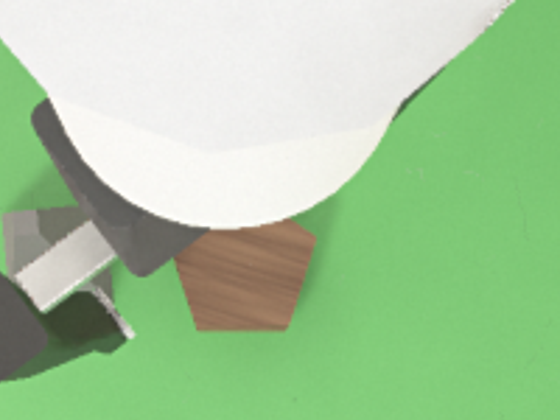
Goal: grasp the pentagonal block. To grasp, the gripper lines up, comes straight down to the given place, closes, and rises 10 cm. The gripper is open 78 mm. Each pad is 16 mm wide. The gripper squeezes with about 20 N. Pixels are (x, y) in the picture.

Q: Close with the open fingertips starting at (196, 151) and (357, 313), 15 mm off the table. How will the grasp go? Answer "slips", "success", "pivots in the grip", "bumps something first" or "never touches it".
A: success
